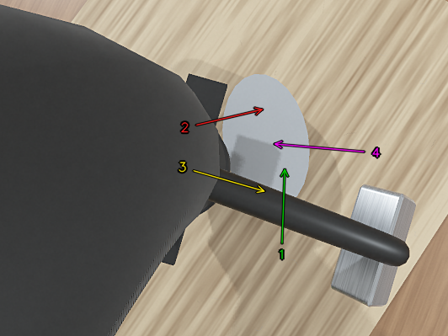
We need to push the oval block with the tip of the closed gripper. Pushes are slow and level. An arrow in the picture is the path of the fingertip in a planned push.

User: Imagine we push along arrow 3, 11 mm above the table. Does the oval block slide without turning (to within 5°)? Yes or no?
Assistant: No
